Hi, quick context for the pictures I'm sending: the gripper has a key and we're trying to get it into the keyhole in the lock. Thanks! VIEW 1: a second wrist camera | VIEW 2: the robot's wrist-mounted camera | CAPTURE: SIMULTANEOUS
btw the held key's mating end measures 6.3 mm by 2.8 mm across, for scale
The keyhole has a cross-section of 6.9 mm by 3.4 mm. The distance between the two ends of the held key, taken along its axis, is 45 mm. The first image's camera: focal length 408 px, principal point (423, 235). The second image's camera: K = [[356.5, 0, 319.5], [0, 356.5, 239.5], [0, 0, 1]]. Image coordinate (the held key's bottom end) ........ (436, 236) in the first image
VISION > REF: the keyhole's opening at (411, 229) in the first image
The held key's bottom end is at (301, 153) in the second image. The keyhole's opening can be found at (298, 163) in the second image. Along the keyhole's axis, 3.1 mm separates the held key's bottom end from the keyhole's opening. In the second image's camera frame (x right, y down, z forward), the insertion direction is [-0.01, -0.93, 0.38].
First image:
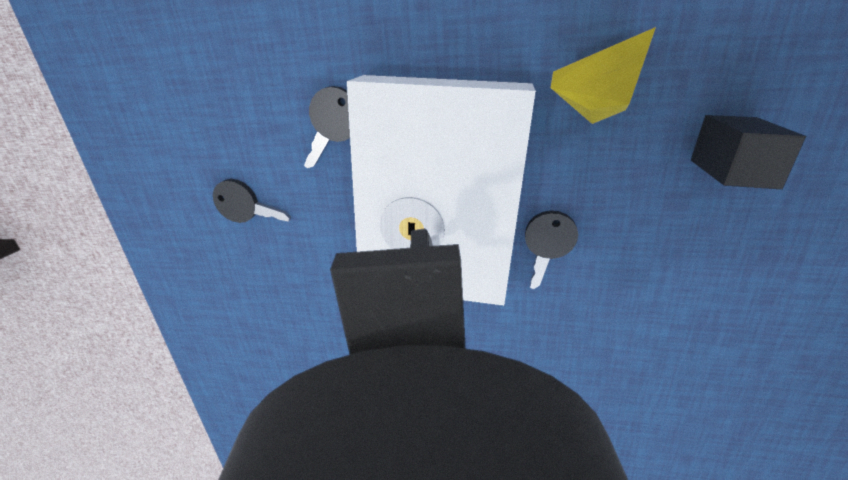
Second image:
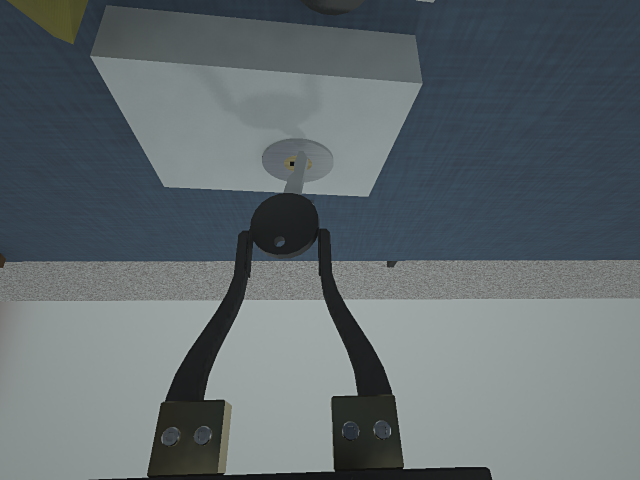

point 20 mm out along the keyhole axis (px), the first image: (401, 249)
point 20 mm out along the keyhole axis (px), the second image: (297, 204)
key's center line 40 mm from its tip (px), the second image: (280, 243)
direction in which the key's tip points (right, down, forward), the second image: [0.17, -0.90, 0.40]
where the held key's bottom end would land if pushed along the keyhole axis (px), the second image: (301, 146)
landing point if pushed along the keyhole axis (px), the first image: (437, 233)
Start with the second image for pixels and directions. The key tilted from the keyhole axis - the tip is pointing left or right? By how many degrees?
right, 10°
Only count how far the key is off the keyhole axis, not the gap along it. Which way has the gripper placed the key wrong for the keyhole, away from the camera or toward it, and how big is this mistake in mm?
Toward the camera, 12.2 mm.
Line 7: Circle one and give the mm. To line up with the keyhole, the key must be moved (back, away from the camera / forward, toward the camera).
Back, away from the camera, 12.2 mm
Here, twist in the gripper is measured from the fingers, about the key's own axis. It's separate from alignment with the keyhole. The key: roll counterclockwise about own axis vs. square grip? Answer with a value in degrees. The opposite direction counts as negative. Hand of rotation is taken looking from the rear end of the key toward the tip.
9
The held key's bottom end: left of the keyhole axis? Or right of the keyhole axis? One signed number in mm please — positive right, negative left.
1.5
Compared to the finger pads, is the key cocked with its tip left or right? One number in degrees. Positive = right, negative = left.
11
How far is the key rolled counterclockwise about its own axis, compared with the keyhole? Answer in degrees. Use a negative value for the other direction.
15
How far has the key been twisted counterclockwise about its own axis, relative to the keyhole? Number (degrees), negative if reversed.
15
